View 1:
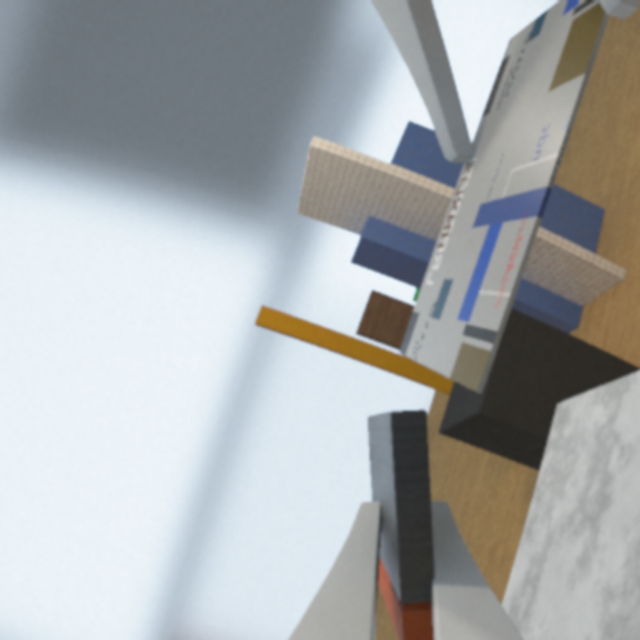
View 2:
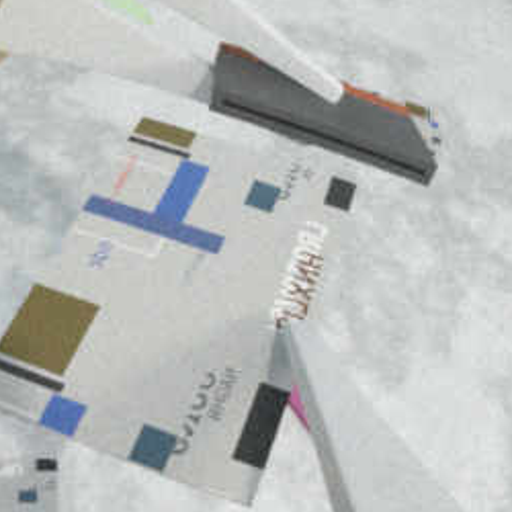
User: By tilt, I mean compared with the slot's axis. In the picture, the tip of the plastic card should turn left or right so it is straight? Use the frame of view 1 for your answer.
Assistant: right

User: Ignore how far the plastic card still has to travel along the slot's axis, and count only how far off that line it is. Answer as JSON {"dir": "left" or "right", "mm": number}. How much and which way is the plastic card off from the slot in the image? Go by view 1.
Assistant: {"dir": "right", "mm": 9.2}

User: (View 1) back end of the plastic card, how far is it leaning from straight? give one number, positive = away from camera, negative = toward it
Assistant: -8°

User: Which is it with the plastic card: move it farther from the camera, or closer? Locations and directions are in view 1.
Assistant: Move it farther from the camera, 17.4 mm.

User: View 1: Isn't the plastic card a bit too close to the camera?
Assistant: Yes

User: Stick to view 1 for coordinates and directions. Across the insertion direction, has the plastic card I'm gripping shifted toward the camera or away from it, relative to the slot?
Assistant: It has shifted toward the camera.
